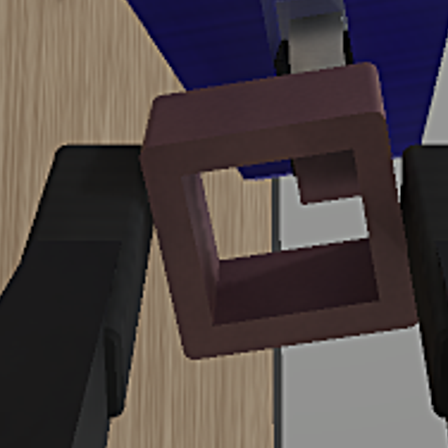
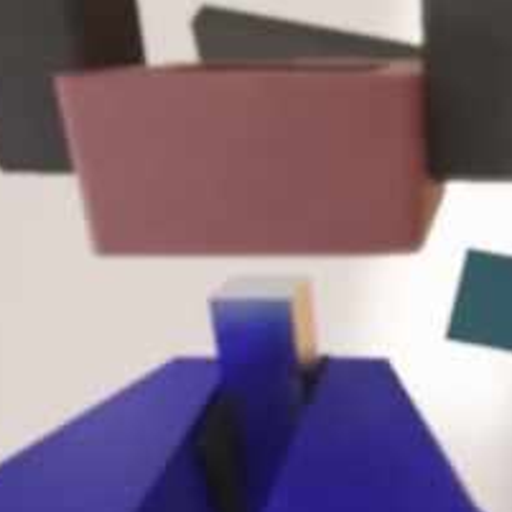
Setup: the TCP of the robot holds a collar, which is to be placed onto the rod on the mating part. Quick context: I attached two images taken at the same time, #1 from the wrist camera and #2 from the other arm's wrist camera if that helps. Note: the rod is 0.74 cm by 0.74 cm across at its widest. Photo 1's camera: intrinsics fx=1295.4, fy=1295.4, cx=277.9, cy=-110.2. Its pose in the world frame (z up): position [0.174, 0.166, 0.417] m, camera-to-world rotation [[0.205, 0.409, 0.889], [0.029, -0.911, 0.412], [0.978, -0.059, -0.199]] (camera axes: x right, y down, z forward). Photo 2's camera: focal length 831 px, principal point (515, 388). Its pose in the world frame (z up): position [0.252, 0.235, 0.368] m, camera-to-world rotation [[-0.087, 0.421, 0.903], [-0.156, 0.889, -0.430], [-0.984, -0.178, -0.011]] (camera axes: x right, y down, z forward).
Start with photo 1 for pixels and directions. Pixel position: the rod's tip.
(328, 171)
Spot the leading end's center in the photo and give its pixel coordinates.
(282, 179)
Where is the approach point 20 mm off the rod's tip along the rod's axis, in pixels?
(334, 268)
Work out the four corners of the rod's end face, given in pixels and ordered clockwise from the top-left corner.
(290, 147), (355, 136), (365, 195), (301, 205)
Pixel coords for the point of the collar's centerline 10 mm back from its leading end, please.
(281, 227)
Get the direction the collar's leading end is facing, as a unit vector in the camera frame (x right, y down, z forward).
[0.00, -0.27, 0.96]
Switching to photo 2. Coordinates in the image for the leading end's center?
(296, 221)
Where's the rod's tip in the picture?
(261, 285)
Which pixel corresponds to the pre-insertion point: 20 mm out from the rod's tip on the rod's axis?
(231, 49)
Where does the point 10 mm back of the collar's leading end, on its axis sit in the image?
(282, 96)
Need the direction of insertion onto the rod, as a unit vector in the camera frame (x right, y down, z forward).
[0.00, 0.92, 0.40]
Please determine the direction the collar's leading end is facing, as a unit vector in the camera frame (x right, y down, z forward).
[0.00, 0.92, 0.40]
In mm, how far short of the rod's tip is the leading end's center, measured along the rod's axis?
7 mm
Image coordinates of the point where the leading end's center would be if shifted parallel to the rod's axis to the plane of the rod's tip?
(304, 296)
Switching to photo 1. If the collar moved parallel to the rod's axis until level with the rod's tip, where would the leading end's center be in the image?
(282, 151)
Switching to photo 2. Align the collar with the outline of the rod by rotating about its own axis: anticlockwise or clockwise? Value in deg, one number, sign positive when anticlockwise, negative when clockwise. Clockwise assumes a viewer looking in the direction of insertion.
0
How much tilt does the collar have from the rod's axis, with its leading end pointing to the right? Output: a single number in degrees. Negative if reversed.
0
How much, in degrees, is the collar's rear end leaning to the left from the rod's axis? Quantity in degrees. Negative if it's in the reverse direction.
0
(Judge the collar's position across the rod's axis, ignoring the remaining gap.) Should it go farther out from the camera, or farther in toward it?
Farther out from the camera, 5 mm.
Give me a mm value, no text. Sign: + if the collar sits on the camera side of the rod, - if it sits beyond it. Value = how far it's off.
5
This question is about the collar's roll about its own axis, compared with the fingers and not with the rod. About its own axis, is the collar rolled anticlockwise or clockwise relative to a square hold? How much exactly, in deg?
Anticlockwise, 10°
